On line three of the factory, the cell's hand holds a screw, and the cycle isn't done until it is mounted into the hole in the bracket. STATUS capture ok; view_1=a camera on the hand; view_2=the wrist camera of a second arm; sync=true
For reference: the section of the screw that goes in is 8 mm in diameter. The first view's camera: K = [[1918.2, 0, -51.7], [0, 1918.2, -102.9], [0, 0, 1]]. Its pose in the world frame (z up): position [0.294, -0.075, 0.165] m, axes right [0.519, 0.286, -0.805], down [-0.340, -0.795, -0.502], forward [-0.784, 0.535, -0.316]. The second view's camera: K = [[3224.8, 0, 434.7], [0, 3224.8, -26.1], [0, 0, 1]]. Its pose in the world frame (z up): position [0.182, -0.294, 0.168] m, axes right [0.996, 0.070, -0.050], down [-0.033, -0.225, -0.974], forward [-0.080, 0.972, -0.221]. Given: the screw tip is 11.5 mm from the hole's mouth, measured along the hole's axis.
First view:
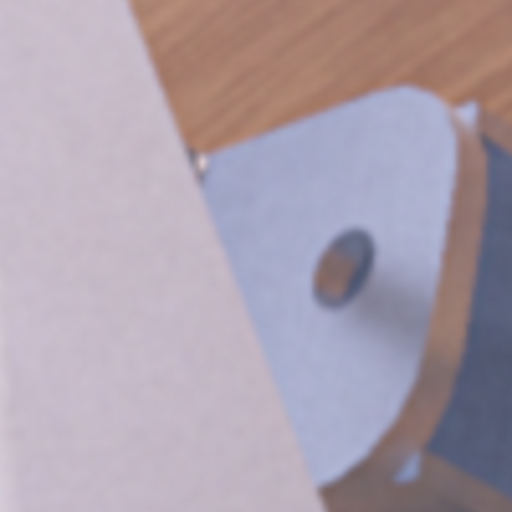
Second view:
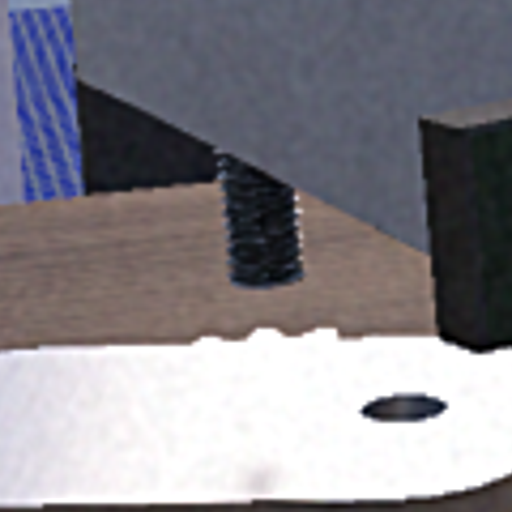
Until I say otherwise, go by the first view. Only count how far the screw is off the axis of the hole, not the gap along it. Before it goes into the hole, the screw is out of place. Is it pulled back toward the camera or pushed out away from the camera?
Pushed out
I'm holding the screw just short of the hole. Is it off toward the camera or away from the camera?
It's off away from the camera.
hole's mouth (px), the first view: [342, 268]
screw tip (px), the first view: [184, 187]
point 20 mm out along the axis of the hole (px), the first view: [189, 177]
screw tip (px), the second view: [267, 280]
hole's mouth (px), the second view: [403, 408]
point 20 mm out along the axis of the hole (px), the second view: [393, 216]
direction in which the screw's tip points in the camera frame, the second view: [0.08, 0.98, 0.16]
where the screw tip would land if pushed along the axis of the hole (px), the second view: [274, 387]
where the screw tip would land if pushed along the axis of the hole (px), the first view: [266, 235]
